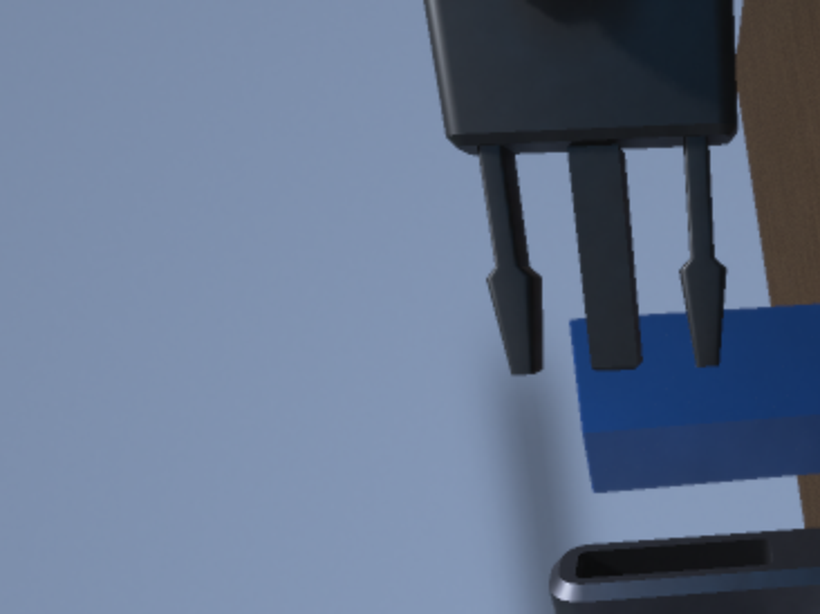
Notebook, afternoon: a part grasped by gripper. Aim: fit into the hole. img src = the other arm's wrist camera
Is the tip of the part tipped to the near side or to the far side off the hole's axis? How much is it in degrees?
14 degrees to the near side
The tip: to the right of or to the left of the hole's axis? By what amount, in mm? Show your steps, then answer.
Tip at (618,368), hole at (674,558)
Gap along the axis ≈ 29.9 mm
Pushed straight in, it lands at (645,560)
Its miss has a component of 29.1 px left
Scale that way ≈ 6.43 px/mm
Offset = 29.1 / 6.43 = 4.5 mm
So: 4.5 mm left
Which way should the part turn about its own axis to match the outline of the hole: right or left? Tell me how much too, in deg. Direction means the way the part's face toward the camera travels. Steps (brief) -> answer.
Across its tip, its midline runs from (516,372) to (719,363)
Matched to the hole, that would run from (516,373) to (719,363)
So it's rolled about 2° left
So: 2 degrees right
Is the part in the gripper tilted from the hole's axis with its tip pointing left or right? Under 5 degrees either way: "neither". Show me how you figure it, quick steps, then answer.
Tip at (618,368)
30 mm back along its center line: (591,96)
If it were straight, that would be at (578,92)
The difference has a component of 11.3 px right
At about 8.89 px/mm, that's 11.3 / 8.89 = 1.3 mm
Its tail end leans asin(1.3 / 30) = 2° that way, so its tip points left
So: neither
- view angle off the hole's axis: 58 degrees
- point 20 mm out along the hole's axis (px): (660,436)
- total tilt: 15 degrees
